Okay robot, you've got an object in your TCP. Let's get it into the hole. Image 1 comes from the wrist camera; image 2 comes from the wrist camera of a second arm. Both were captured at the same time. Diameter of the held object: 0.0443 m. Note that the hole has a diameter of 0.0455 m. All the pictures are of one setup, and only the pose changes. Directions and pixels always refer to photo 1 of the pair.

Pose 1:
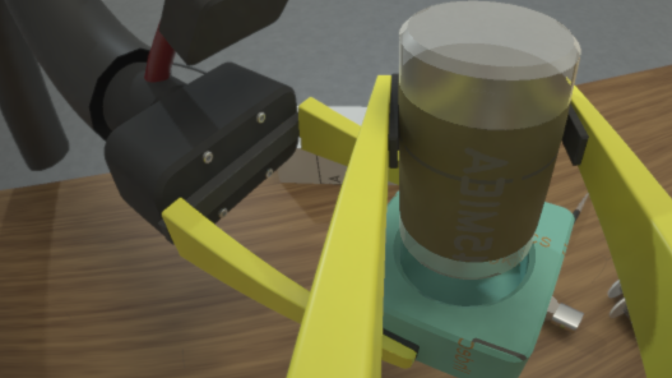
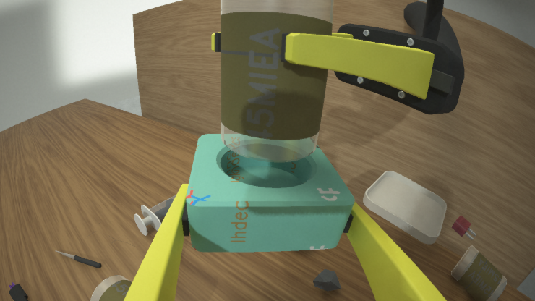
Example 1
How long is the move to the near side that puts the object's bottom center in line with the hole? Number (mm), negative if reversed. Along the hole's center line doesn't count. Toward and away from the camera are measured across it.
0.3

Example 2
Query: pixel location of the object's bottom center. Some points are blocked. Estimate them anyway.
(466, 228)

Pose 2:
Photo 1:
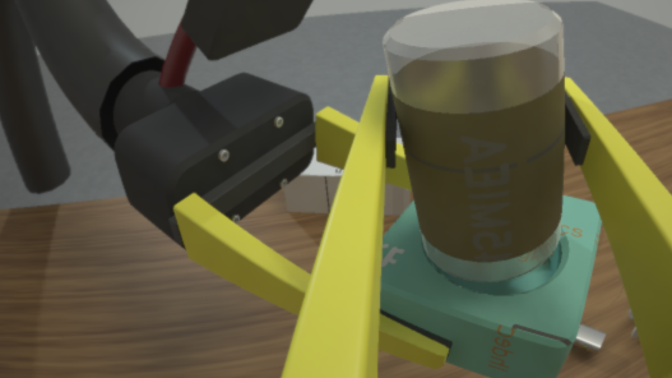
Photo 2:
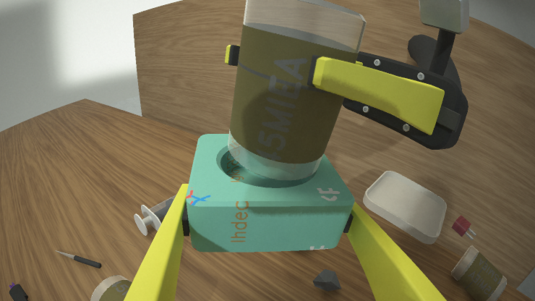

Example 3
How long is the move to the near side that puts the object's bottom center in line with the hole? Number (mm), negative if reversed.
-2.3

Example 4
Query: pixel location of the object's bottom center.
(491, 233)

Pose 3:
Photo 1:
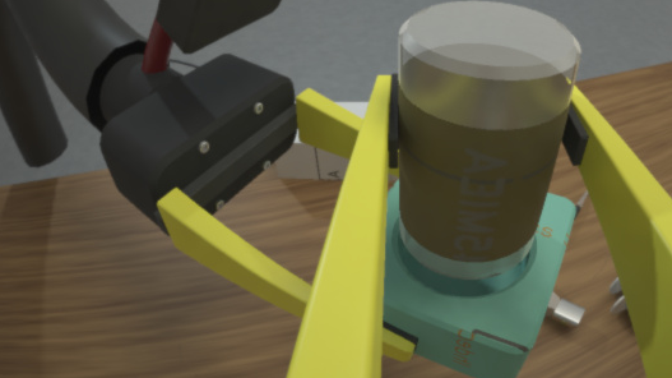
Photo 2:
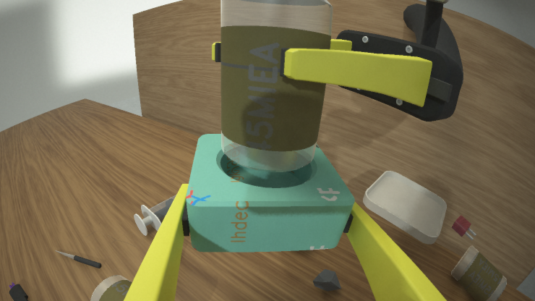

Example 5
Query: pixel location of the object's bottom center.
(466, 228)

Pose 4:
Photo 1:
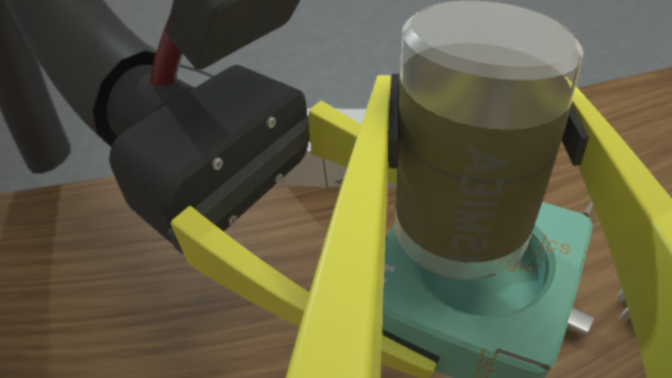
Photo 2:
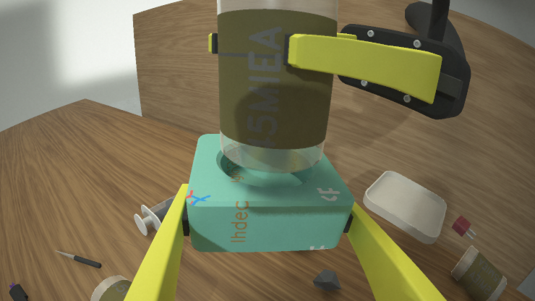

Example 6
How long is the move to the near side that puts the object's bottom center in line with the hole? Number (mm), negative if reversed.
2.5

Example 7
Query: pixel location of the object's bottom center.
(462, 228)

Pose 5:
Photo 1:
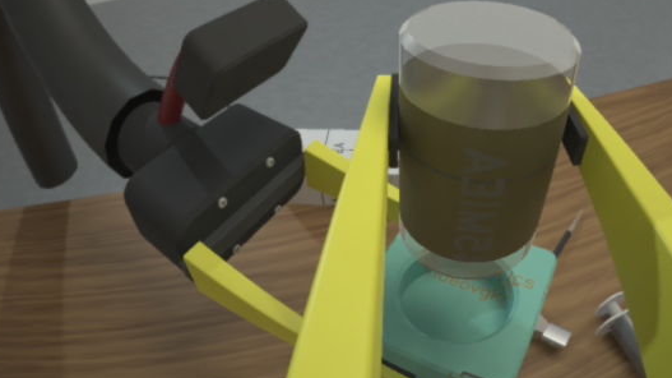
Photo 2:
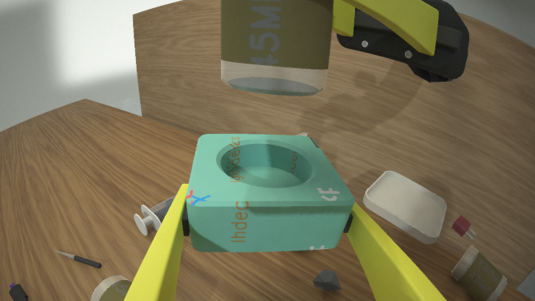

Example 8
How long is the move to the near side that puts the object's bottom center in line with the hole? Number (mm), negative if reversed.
0.0

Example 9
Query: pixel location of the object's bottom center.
(466, 228)
